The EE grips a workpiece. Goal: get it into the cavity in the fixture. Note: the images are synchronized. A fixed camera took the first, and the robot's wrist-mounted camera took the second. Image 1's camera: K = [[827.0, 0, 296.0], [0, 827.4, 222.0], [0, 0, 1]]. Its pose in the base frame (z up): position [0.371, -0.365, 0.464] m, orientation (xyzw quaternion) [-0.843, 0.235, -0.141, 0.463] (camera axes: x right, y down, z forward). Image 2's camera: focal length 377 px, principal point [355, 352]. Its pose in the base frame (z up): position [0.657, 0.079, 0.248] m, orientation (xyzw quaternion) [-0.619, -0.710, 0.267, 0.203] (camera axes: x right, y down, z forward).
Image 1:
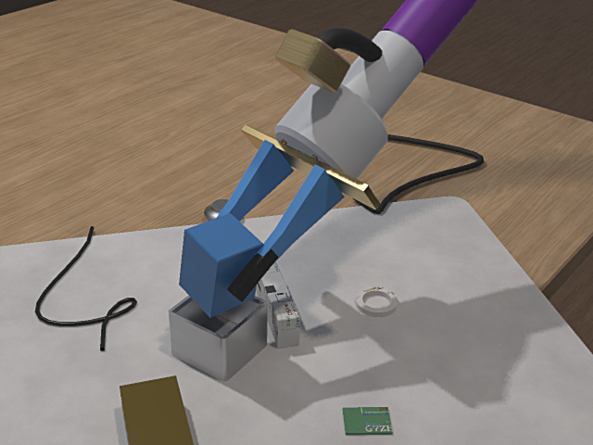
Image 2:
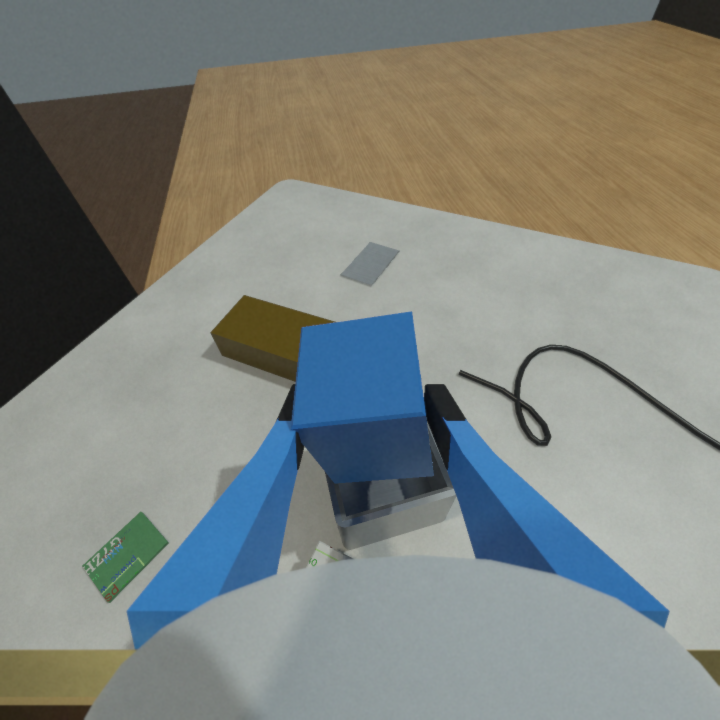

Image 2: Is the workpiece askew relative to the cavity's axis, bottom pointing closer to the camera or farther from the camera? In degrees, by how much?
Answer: 3.2° farther
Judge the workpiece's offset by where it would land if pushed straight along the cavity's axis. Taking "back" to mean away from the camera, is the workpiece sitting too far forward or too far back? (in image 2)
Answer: too far back
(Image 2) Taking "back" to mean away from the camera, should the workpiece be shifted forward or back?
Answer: forward
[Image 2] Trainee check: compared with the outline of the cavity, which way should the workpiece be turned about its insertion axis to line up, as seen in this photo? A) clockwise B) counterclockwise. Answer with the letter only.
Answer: B
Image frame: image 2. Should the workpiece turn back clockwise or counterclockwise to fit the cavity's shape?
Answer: counterclockwise
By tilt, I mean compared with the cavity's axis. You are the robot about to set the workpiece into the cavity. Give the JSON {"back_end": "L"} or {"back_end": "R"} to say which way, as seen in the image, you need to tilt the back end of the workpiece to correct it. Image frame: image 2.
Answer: {"back_end": "R"}
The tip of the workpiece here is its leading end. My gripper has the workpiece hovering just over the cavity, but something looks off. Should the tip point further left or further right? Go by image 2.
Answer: Further left.
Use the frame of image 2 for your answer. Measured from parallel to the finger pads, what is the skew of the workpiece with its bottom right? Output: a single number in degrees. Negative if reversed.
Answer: 12.1
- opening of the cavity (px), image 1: [218, 307]
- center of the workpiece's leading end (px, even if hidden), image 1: [216, 292]
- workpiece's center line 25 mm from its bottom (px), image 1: [220, 266]
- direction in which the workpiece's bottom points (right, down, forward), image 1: [-0.16, 0.78, 0.60]
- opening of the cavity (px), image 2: [381, 451]
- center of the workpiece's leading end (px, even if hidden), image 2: [381, 434]
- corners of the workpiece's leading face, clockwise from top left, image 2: [339, 400], [420, 391], [431, 474], [337, 481]
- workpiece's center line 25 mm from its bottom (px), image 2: [370, 406]
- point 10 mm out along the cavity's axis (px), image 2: [382, 441]
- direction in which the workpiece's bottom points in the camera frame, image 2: [0.21, 0.58, 0.79]
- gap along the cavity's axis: 14 mm
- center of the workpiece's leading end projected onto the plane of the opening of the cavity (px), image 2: [380, 448]
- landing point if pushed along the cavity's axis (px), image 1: [217, 307]
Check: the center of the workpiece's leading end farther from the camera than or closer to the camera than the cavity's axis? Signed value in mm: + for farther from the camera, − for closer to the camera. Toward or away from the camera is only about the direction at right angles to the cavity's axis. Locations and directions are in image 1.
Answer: -1
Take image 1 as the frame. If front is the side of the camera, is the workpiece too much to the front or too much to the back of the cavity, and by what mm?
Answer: Too much to the front, 1 mm.
